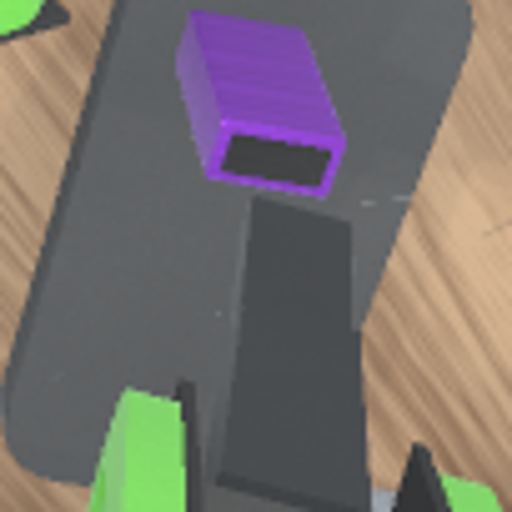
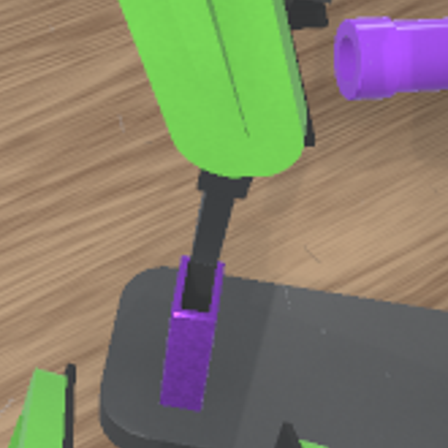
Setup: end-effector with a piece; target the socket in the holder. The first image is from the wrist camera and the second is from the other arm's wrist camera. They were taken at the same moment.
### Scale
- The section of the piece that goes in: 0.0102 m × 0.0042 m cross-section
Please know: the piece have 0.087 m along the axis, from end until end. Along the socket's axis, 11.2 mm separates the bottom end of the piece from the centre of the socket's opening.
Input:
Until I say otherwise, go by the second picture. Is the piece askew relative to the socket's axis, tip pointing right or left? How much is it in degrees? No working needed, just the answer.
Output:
Left, 3°
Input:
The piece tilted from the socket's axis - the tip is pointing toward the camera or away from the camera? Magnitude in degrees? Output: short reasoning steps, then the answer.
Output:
Tip at (207, 237)
10 mm back along its center line: (216, 200)
If it were straight, that would be at (215, 189)
The difference has a component of 9.5 px toward the camera
At about 4.65 px/mm, that's 9.5 / 4.65 = 2.0 mm
Its rear end leans asin(2.0 / 10) = 12° that way, so its tip points away from the camera
Answer: Away, 12°
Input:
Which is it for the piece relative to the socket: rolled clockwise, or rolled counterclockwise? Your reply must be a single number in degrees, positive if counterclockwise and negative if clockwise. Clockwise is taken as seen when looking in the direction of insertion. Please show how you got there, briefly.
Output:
Across its tip, its midline runs from (194, 234) to (220, 239)
Matched to the socket, that would run from (194, 234) to (220, 239)
So it's rolled about 0°
Answer: 0
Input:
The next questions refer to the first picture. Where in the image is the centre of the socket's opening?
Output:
(276, 160)
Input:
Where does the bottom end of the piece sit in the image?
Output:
(296, 225)
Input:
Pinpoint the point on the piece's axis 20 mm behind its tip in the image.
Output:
(290, 351)
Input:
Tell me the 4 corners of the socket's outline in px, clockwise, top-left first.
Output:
(232, 132), (333, 149), (319, 188), (219, 172)
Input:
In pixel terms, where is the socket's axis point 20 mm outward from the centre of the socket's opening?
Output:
(314, 275)
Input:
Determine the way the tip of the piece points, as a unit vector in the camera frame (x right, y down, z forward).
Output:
[0.09, -0.49, 0.87]
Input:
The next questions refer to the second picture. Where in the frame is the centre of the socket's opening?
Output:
(198, 286)
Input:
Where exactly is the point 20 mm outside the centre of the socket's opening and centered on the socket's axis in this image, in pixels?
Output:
(212, 195)
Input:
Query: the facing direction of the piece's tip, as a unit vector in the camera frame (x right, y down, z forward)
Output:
[-0.05, 0.56, 0.82]
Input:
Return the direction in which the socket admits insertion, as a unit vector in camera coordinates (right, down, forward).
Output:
[-0.04, 0.72, 0.69]
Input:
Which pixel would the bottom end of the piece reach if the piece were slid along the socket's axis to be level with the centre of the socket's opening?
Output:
(200, 286)
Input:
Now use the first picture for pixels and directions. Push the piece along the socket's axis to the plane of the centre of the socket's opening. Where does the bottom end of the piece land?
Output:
(275, 163)
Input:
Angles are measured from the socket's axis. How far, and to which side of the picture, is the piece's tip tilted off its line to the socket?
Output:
12° to the right
